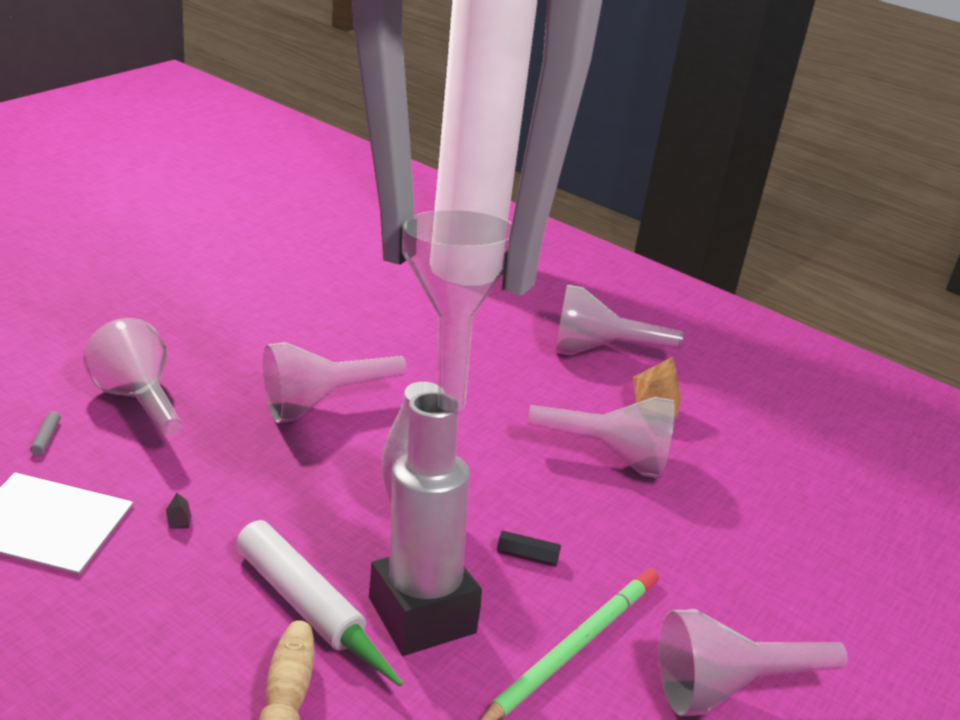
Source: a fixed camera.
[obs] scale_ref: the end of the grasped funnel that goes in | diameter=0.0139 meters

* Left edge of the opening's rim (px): [413, 402]
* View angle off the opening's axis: 60°
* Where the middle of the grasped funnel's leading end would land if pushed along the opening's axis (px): [451, 406]
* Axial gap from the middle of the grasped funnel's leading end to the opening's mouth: 0.4 mm
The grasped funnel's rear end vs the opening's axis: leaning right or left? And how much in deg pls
0°
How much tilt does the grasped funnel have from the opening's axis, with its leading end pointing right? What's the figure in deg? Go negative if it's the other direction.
0
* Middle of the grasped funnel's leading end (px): [451, 405]
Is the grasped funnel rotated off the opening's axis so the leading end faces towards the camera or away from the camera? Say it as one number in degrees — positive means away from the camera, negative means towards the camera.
-3
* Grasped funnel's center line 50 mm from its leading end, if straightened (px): [457, 293]
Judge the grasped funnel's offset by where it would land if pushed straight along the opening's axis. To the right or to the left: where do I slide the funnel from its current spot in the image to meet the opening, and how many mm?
To the left, 7.2 mm
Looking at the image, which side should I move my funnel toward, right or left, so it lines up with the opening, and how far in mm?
Left, 7.2 mm
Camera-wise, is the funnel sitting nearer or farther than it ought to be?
nearer
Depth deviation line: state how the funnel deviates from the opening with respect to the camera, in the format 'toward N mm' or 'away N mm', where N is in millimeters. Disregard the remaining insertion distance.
toward 1.4 mm
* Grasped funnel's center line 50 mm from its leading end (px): [456, 291]
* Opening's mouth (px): [433, 403]
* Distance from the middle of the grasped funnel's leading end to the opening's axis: 7.3 mm
